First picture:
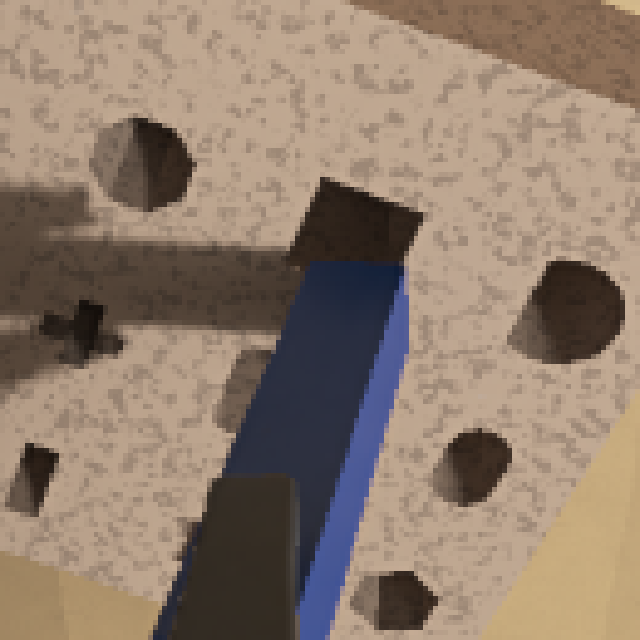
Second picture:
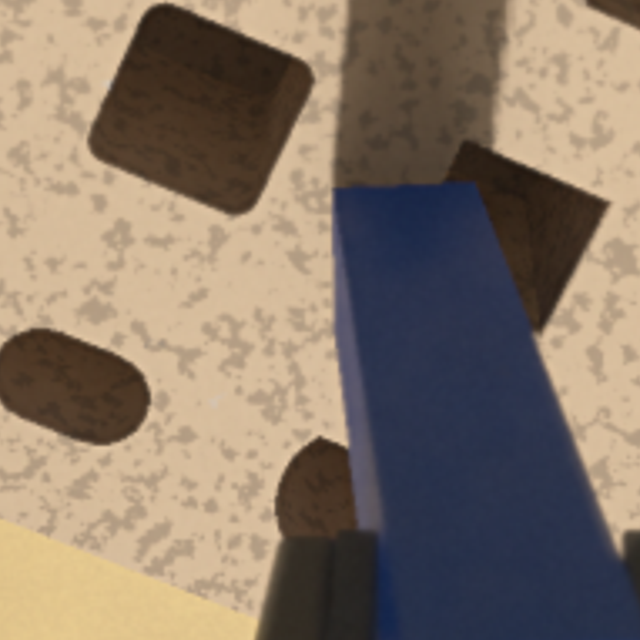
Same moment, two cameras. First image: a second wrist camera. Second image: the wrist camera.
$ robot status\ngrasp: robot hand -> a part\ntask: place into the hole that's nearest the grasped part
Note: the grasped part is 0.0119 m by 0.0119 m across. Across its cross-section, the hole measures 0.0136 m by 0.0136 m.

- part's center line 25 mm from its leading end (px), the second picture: [433, 373]
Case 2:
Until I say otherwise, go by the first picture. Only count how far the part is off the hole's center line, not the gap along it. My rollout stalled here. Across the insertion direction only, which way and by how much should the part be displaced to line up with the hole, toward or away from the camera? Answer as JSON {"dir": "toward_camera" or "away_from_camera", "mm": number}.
{"dir": "toward_camera", "mm": 8.3}
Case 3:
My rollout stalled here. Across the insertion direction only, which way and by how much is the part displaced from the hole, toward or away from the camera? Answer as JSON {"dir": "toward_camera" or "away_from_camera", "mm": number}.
{"dir": "away_from_camera", "mm": 8.3}
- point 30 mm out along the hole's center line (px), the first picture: [339, 385]
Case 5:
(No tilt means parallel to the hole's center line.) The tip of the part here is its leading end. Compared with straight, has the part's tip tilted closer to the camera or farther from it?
Farther from the camera.
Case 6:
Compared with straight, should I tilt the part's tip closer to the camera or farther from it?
Closer to the camera.
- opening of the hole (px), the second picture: [503, 239]
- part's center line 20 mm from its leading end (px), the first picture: [332, 385]
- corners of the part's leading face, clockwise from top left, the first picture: [315, 262], [402, 264], [406, 341], [321, 337]
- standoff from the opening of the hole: 0.13 cm
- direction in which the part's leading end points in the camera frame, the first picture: [0.24, -0.47, 0.85]
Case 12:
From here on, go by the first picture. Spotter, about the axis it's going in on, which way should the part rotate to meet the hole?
Clockwise
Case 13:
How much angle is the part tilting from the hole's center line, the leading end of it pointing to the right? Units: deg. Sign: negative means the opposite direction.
7
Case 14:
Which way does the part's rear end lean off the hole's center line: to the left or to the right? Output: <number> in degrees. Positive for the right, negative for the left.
-7
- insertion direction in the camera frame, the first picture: [0.12, -0.55, 0.83]
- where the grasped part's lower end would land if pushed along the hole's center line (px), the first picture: [361, 296]
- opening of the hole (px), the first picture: [353, 240]
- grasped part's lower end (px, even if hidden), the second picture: [403, 252]
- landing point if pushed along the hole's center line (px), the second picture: [403, 245]
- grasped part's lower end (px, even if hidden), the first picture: [361, 302]
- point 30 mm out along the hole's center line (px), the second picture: [522, 433]
